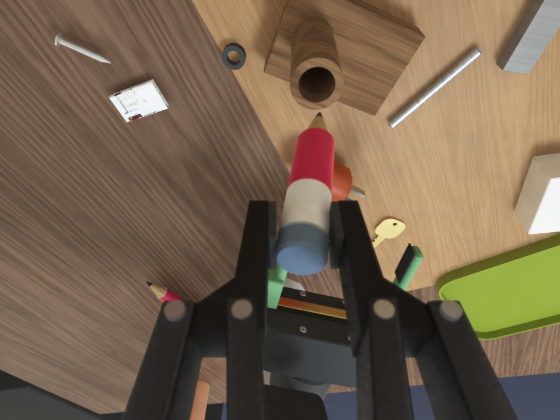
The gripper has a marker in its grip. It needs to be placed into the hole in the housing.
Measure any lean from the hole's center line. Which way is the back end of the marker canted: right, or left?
It's canted left.
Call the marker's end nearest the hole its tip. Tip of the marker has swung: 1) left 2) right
2
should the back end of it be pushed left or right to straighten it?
right
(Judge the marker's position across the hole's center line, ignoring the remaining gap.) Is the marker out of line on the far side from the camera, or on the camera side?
On the far side from the camera, 11 mm.
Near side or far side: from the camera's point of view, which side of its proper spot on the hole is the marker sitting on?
Far side
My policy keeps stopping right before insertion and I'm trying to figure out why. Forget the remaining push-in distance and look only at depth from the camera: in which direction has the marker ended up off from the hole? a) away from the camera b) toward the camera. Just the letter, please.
a
